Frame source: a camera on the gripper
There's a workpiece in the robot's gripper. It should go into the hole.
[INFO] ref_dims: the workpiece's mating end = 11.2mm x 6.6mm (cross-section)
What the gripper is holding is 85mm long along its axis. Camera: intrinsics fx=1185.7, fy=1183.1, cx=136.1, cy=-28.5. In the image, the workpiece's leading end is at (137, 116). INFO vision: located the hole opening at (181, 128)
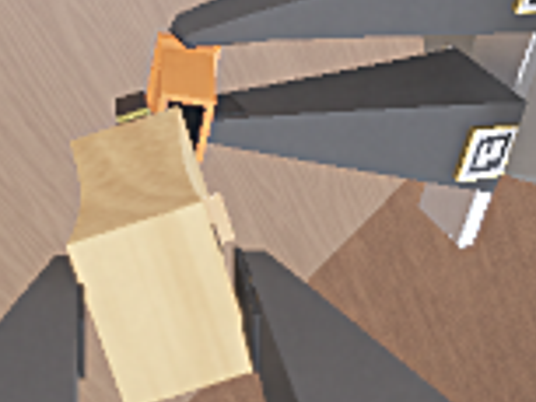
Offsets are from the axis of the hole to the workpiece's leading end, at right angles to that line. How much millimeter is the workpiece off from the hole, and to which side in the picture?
9.8 mm to the left

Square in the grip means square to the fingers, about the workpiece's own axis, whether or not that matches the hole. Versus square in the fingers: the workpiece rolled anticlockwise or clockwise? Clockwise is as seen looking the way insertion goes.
anticlockwise

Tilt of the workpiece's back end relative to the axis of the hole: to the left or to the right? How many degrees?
right, 4.4°

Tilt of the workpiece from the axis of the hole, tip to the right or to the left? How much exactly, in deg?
left, 4.4°

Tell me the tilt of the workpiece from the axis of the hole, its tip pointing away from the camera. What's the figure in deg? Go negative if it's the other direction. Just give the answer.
13.4

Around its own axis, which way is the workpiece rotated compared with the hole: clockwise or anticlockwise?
anticlockwise

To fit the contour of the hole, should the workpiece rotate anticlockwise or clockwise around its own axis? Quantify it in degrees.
clockwise, 27.2°

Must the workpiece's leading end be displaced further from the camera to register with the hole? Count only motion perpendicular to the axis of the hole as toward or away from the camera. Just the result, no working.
yes

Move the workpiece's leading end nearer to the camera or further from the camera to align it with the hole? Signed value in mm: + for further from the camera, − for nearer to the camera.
5.9

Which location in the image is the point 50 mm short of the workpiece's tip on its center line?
(150, 210)

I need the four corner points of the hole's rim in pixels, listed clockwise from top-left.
(169, 102), (204, 107), (194, 154), (159, 148)

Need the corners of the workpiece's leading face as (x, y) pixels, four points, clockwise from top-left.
(115, 99), (143, 90), (158, 134), (131, 143)

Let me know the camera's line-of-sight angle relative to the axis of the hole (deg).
32.8°

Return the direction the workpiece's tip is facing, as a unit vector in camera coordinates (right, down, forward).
[-0.05, -0.21, 0.98]

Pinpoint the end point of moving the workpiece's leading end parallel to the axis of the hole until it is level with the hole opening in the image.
(138, 103)

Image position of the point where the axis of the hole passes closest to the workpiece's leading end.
(181, 141)
